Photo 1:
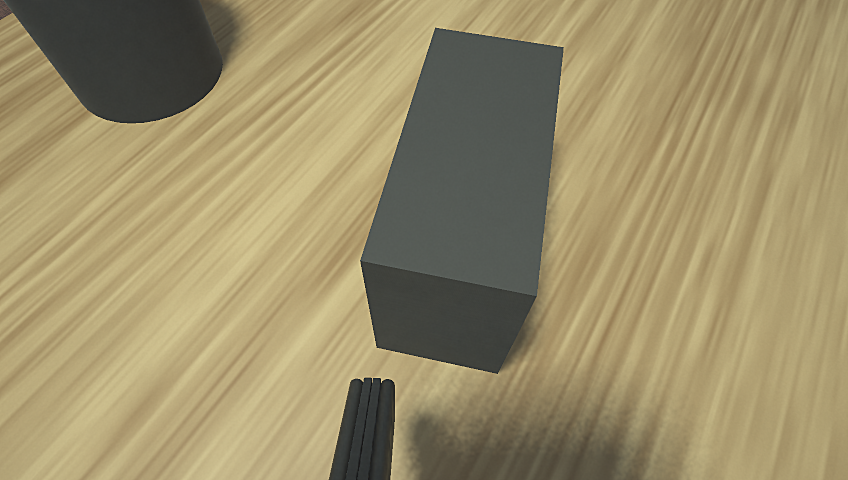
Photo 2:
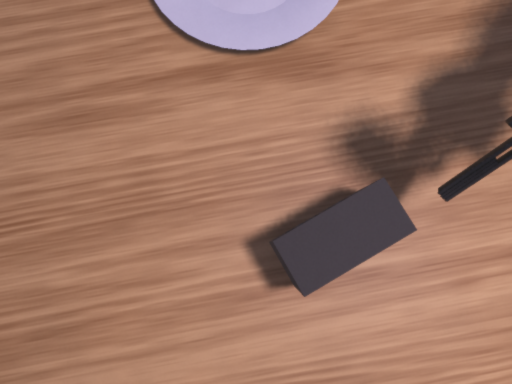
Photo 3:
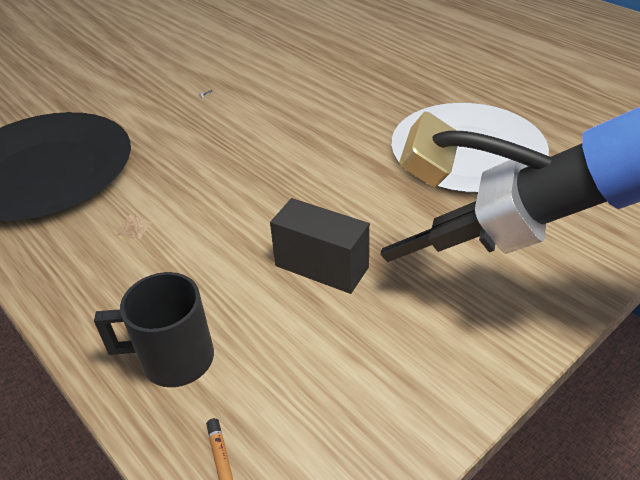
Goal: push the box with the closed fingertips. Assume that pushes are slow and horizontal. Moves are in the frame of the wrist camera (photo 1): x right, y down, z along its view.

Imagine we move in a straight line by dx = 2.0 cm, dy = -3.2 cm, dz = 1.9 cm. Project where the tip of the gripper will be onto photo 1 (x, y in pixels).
(455, 261)

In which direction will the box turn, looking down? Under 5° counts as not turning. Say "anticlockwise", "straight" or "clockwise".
straight

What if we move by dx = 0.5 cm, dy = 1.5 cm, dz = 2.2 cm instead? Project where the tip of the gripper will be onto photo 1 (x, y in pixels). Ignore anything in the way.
(399, 431)
